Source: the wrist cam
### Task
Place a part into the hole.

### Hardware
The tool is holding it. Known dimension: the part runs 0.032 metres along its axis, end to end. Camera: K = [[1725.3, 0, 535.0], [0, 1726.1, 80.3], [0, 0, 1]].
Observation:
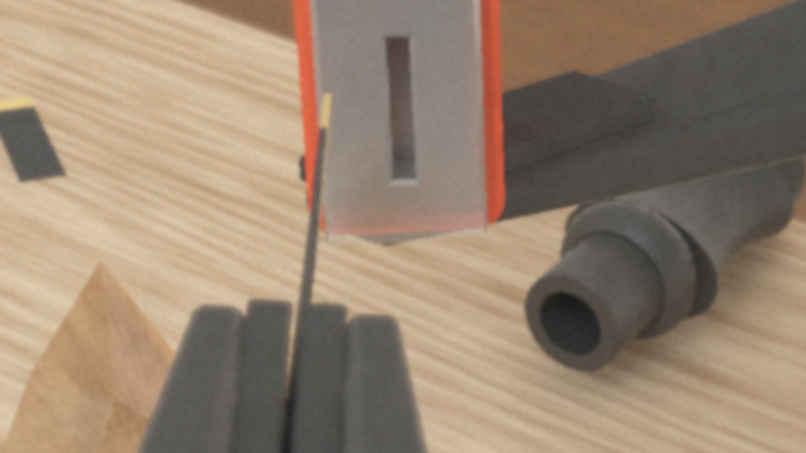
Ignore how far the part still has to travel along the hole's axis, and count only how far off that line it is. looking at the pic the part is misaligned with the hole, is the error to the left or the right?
to the left
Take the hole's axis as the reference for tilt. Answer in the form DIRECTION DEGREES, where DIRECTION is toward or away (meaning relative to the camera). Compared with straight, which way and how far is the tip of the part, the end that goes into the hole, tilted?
toward 12
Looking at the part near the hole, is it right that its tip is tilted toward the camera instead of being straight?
Yes
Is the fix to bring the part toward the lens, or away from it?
Toward the lens, 1.6 mm.
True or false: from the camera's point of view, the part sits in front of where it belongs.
False
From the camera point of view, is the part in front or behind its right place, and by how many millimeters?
Behind, 1.6 mm
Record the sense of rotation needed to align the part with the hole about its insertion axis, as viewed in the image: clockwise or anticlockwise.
anticlockwise
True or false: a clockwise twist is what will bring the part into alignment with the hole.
False
